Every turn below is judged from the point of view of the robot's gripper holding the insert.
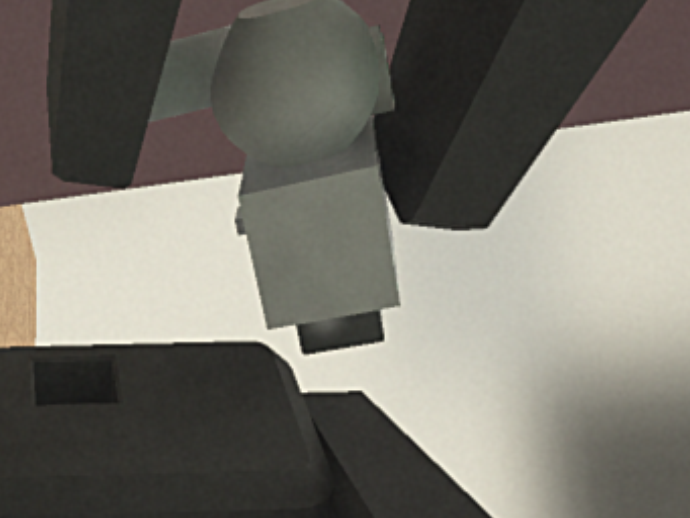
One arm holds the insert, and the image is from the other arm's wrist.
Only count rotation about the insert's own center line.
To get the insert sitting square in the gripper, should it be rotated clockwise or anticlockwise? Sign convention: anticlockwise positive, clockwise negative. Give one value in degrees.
17
